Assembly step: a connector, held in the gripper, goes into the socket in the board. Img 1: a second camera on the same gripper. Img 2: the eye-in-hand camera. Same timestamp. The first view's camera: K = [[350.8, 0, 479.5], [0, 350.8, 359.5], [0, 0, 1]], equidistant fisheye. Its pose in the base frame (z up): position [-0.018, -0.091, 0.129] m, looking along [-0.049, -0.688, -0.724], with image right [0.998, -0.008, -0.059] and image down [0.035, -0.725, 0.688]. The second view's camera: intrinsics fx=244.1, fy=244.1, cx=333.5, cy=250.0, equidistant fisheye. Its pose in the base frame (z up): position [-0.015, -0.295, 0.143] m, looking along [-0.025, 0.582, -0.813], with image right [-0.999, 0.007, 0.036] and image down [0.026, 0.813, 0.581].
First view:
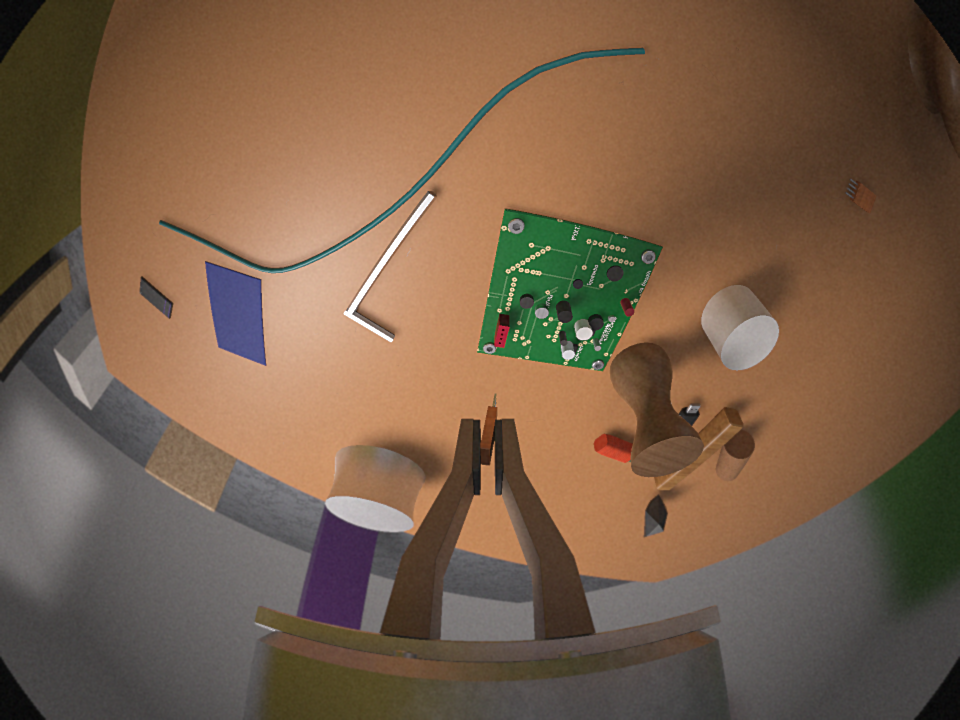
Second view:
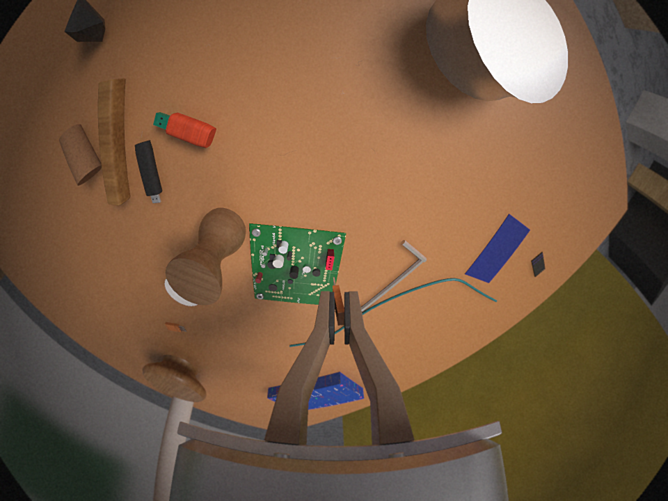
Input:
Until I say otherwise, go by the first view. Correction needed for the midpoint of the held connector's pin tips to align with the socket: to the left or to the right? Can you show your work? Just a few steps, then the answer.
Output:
Tip at (495, 400), socket at (501, 336)
Gap along the axis ≈ 28.9 mm
Pushed straight in, it lands at (497, 351)
Its miss has a component of 4.1 px to the left
Scale that way ≈ 2.24 px/mm
Offset = 4.1 / 2.24 = 1.8 mm
Final answer: right

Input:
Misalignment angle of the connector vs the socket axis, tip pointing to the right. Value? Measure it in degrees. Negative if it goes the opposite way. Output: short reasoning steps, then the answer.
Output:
Tip at (495, 400)
20 mm back along its center line: (487, 441)
If it were straight, that would be at (493, 442)
The difference has a component of 5.8 px to the left
At about 2.78 px/mm, that's 5.8 / 2.78 = 2.1 mm
Its tail end leans asin(2.1 / 20) = 6° that way, so its tip points to the right
Final answer: 6

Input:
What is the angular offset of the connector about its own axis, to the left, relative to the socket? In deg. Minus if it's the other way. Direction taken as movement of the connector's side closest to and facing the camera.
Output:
9

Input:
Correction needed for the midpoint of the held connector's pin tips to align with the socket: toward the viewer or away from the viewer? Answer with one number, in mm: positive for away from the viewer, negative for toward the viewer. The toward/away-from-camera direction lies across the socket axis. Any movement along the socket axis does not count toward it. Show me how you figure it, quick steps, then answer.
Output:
The first view: tip at (495, 400), socket at (501, 336)
The second view: tip at (333, 282), socket at (329, 263)
Let g be the gap along the axis, d the offset away from the first view's camera, and s the offset to the right in the first view
s ≈ -1.8 mm
In the first view it looks 25.3 mm out along the axis: 0.64 g + 0.77 d + 0.01 s = 25.3
In the second view it looks 11.1 mm out along the axis: 0.62 g - 0.78 d = 11.1
Solving: g = 29.0 mm, d = 8.8 mm
Final answer: -8.8
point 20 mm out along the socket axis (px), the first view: (501, 369)
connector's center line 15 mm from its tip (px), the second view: (337, 301)
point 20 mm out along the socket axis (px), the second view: (330, 283)
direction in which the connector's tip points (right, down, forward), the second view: [-0.14, -0.60, 0.79]
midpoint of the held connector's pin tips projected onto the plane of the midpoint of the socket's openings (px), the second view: (332, 252)

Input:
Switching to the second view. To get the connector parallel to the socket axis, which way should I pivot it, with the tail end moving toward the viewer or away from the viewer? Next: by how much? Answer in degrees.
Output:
2 degrees toward

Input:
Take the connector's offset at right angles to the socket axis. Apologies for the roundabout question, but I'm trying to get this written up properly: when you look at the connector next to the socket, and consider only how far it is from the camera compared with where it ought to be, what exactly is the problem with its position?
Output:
It's too close to the camera

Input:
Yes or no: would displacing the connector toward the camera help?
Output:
No
